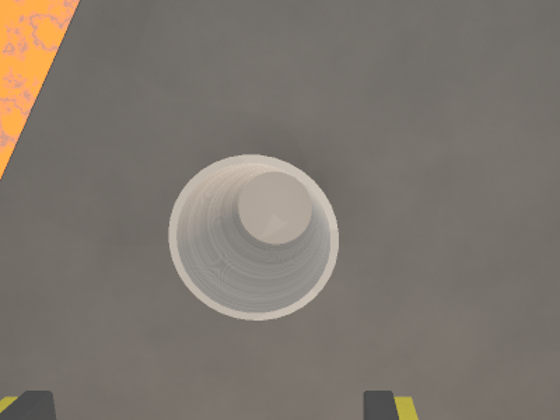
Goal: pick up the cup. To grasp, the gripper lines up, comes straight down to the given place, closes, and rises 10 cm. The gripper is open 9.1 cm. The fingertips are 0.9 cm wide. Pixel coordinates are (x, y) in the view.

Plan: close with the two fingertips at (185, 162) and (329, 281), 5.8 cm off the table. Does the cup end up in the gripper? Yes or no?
Yes
